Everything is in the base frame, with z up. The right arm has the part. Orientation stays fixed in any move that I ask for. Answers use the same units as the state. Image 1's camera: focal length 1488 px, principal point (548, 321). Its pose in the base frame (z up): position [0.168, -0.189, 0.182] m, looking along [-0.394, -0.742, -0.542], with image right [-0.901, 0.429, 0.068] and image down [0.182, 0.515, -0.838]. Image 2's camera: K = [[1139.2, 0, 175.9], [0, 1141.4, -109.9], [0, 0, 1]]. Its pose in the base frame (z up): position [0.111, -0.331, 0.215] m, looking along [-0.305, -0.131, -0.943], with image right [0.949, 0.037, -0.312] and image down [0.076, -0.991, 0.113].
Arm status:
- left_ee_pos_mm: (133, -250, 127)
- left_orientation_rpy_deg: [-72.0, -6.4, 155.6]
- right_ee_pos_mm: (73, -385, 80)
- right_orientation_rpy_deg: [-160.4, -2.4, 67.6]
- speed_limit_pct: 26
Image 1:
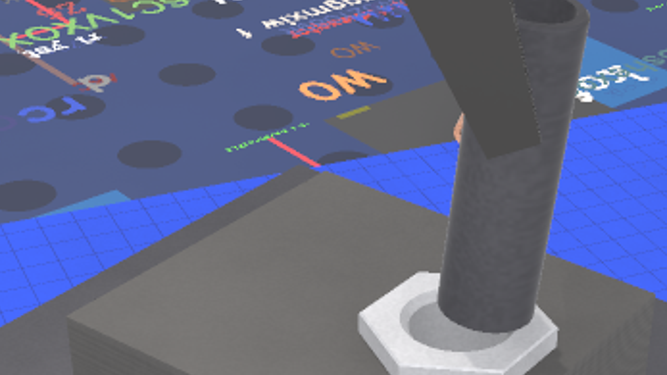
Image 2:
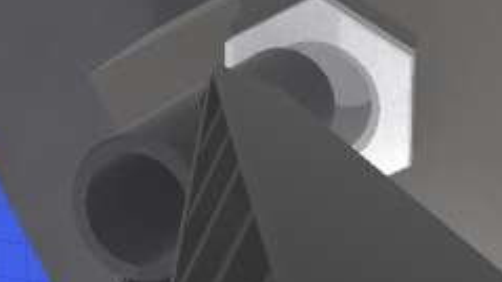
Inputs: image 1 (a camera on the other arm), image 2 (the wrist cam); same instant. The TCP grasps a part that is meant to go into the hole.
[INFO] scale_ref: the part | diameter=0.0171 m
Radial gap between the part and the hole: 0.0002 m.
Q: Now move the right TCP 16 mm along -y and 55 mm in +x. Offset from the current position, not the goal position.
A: (55, -16, 0)

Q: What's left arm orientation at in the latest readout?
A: [-72.0, -6.4, 155.6]
